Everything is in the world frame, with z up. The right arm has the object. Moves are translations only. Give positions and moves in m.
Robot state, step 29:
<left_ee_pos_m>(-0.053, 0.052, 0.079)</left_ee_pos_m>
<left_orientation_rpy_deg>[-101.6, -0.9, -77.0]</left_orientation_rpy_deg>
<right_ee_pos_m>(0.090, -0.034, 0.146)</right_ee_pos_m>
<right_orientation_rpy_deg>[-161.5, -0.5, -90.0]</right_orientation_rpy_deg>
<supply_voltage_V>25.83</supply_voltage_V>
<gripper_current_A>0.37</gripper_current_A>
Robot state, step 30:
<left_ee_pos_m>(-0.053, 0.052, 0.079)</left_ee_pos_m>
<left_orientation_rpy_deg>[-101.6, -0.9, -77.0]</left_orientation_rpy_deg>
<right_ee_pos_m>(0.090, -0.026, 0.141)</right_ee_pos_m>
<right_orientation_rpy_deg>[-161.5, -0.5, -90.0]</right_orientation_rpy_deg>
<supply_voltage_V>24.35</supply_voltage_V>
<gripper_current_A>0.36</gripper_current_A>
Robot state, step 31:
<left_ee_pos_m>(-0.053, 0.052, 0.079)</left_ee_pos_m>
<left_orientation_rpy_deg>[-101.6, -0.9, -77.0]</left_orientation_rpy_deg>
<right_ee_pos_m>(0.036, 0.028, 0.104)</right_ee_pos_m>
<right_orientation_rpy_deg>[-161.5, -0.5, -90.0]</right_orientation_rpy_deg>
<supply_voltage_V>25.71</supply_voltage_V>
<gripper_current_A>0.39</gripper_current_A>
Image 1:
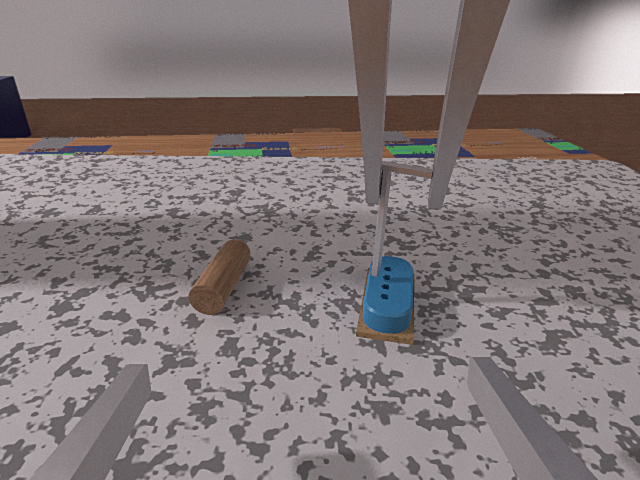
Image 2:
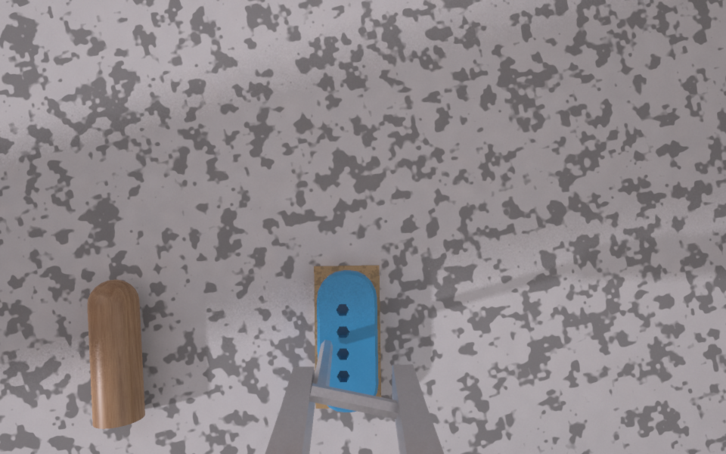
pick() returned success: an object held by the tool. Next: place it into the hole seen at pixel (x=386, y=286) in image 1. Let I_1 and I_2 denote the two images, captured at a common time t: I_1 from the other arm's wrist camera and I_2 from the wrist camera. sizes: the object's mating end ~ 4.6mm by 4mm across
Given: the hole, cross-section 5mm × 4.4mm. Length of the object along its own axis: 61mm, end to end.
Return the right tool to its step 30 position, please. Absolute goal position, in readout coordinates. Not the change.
(0.090, -0.026, 0.141)
